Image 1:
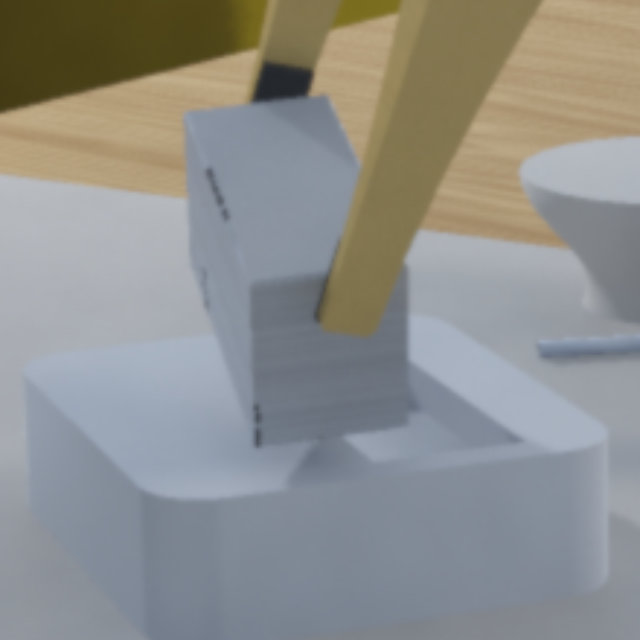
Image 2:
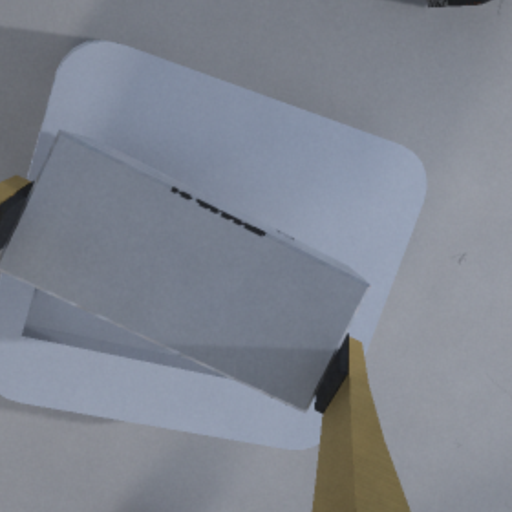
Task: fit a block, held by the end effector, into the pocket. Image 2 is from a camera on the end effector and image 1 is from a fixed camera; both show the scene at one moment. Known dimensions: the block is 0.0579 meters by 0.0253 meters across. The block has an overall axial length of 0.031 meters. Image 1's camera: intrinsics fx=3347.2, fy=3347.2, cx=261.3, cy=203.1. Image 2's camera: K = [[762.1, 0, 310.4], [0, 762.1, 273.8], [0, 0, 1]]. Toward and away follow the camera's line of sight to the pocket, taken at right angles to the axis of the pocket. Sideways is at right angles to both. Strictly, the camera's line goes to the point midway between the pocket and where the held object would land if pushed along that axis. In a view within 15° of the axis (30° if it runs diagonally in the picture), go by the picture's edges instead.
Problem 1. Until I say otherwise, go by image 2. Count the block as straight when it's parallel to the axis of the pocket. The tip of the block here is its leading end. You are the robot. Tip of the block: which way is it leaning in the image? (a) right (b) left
a
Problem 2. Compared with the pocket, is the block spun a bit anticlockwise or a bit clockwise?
clockwise
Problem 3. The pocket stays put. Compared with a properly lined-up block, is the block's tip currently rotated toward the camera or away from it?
The tip is rotated 14.6° away from the camera.
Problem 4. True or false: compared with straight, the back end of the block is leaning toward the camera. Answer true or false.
true
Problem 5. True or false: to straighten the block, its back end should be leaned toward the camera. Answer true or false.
false
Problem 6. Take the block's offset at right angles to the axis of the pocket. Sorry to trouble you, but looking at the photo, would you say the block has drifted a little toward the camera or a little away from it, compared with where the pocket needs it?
toward
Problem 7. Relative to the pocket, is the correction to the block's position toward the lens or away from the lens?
Away from the lens
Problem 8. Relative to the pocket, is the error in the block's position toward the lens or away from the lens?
Toward the lens
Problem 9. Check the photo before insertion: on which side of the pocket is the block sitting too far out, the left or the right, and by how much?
The right, 10 mm
